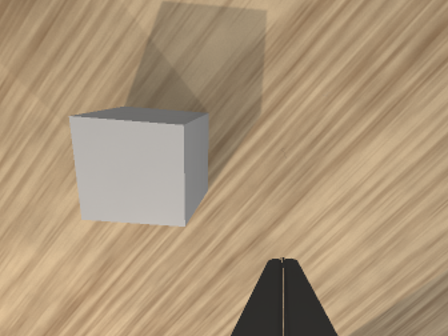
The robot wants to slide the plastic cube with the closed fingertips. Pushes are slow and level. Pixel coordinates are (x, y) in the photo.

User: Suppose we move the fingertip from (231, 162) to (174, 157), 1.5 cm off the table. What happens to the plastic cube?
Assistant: It slides along with almost no turn.
